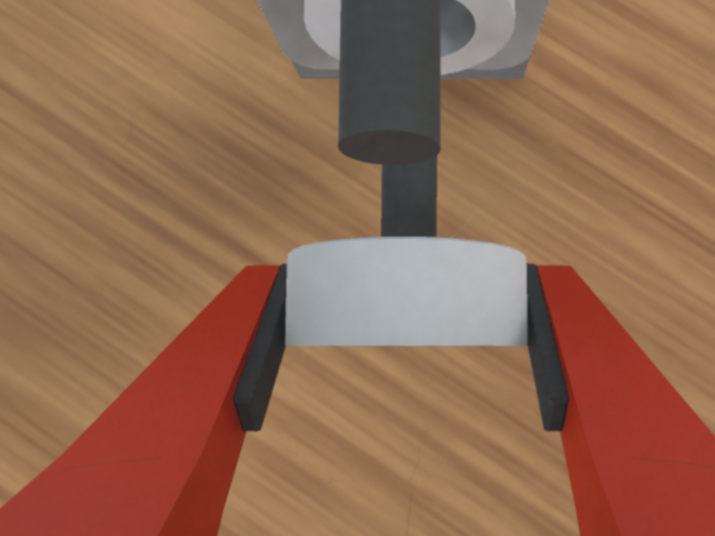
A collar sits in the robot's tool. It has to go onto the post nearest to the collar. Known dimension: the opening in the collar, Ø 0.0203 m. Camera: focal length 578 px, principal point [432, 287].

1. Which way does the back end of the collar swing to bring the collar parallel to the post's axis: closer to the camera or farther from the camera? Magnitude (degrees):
Closer, 0.1 deg
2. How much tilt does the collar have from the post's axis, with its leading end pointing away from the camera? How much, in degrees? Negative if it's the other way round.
-0.1
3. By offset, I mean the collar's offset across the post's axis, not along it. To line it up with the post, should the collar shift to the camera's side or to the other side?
the other side
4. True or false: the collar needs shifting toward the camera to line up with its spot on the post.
False
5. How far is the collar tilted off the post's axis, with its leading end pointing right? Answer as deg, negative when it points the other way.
-0.1
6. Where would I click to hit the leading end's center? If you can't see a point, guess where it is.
[407, 258]
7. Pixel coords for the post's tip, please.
[408, 238]
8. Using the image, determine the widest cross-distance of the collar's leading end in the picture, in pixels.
237 px
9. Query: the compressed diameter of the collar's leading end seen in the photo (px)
37 px
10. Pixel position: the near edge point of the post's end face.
[409, 233]
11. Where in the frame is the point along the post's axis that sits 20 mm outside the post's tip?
[408, 374]
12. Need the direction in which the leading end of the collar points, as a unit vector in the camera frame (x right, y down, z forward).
[0.00, -0.99, 0.10]
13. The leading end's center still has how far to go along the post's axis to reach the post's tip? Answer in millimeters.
4 mm
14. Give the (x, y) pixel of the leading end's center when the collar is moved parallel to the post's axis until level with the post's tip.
[407, 230]
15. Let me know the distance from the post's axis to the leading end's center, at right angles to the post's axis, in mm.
6 mm
